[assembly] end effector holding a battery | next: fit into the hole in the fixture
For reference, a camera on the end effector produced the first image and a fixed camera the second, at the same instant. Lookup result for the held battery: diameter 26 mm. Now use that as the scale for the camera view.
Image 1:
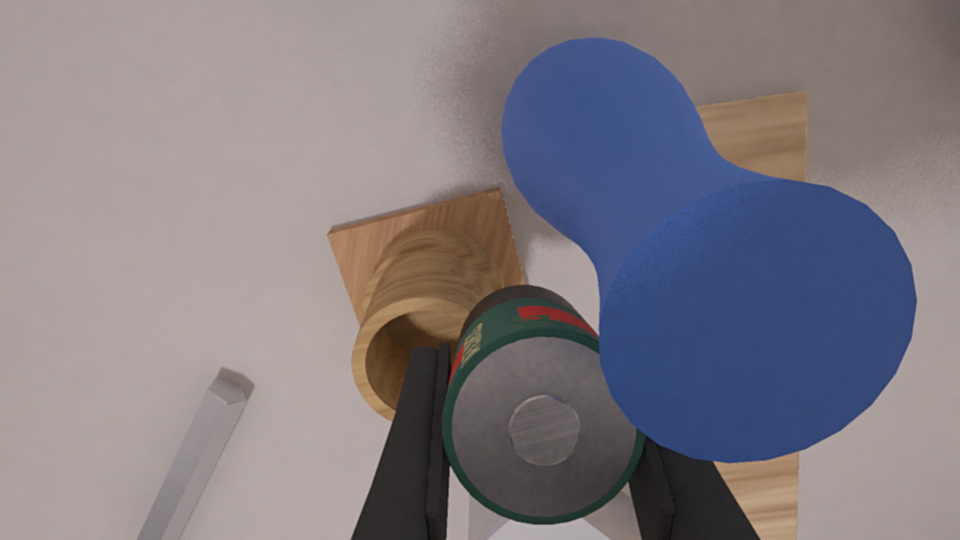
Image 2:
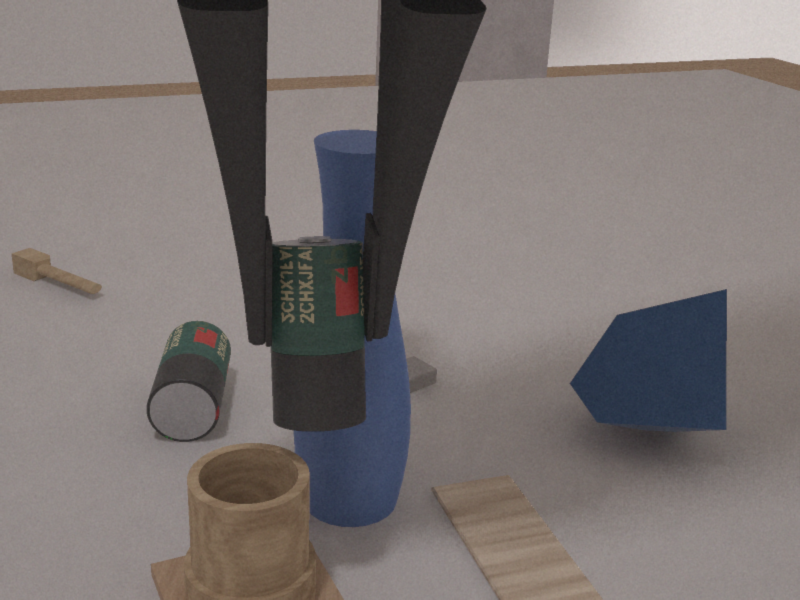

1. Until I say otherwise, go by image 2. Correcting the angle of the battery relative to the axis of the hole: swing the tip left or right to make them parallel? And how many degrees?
left, 2°

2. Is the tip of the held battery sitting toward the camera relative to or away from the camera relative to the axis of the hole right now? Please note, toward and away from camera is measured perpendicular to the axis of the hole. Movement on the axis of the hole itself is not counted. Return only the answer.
away

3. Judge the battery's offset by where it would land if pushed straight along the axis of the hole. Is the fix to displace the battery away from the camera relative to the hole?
No

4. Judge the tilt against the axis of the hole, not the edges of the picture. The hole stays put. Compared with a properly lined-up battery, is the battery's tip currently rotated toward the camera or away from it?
The tip is rotated 16° toward the camera.

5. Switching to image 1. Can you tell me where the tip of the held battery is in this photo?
(523, 349)

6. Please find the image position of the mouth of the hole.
(426, 366)

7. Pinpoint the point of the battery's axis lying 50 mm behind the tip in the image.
(544, 428)

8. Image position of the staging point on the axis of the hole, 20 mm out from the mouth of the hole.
(418, 418)

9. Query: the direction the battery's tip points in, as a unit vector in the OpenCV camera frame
[0.01, -0.09, 1.00]

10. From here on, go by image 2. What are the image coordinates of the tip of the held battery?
(319, 420)

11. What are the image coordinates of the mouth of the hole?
(248, 475)

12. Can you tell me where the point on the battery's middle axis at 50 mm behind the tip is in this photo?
(314, 242)

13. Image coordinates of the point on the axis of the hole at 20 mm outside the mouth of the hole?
(247, 410)

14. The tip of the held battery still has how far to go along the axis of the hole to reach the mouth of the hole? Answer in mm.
10 mm

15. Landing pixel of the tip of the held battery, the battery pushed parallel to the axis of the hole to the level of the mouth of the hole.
(319, 451)

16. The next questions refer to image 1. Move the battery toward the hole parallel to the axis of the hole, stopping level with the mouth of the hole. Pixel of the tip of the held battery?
(520, 326)
